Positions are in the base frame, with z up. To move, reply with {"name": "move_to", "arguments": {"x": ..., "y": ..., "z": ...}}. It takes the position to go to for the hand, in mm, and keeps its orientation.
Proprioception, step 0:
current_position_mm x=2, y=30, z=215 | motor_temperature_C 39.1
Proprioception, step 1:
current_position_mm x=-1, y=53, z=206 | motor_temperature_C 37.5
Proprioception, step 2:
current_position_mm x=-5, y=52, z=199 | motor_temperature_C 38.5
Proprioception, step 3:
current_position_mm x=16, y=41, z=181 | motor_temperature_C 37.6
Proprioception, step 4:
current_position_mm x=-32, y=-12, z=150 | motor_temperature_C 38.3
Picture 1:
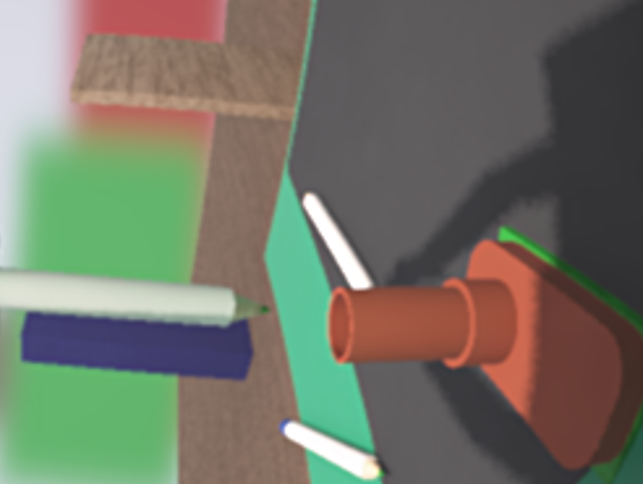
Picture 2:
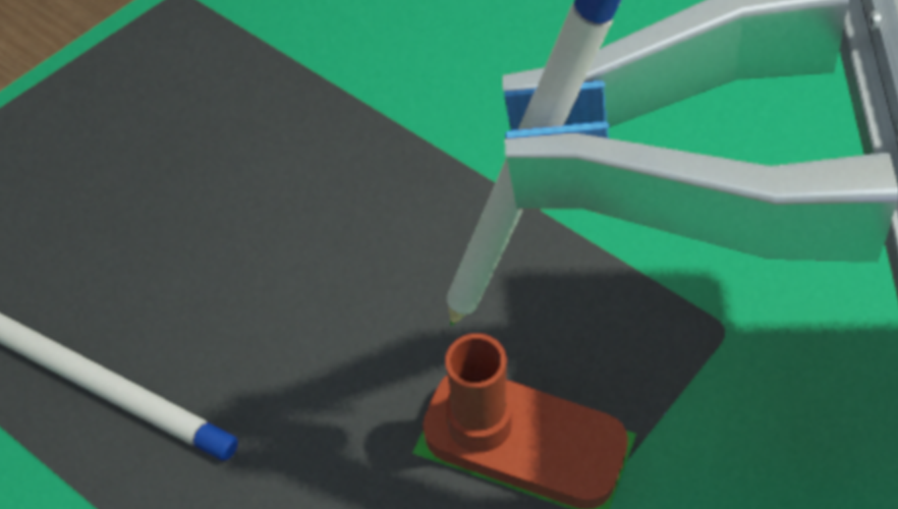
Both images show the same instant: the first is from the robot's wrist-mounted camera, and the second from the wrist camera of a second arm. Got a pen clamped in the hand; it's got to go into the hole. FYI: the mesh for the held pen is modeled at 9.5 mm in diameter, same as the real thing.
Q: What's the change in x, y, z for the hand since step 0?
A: x=-34, y=-42, z=-65
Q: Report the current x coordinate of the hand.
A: -32
